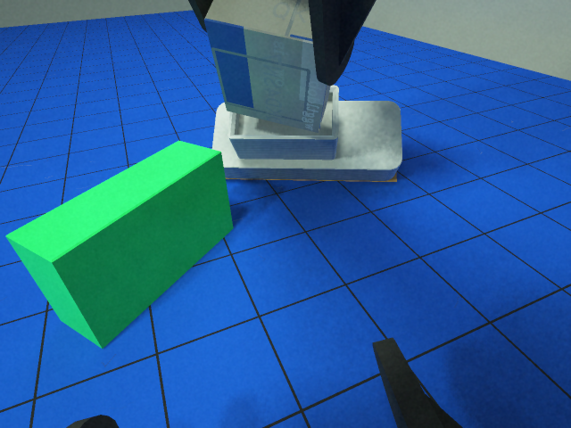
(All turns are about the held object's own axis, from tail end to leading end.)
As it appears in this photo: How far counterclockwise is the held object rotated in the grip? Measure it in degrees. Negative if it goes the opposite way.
18
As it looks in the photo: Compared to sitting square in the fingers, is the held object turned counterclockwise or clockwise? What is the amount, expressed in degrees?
Counterclockwise, 18°
